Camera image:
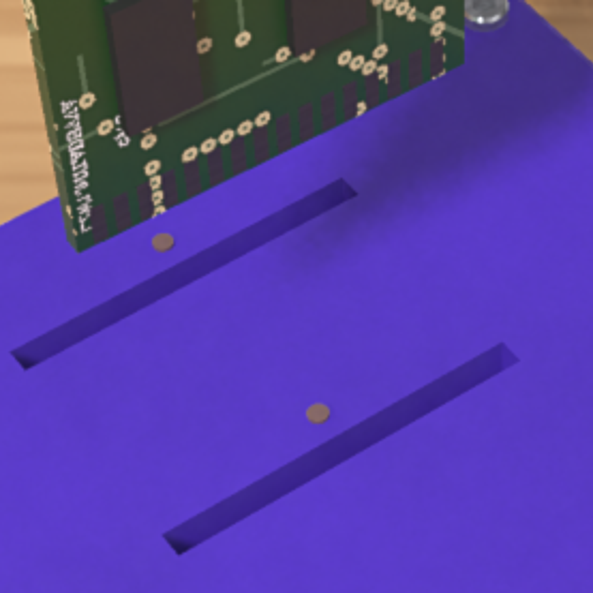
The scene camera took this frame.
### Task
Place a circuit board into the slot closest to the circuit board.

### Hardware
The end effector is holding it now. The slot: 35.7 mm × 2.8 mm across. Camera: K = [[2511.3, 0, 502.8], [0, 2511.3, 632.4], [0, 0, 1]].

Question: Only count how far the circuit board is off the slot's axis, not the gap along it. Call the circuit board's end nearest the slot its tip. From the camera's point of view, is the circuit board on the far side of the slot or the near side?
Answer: The far side
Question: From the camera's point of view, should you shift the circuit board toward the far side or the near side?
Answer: The near side
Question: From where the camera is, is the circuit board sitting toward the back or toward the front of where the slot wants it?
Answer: back
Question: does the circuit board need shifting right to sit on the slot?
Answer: yes
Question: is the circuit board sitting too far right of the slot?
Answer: no
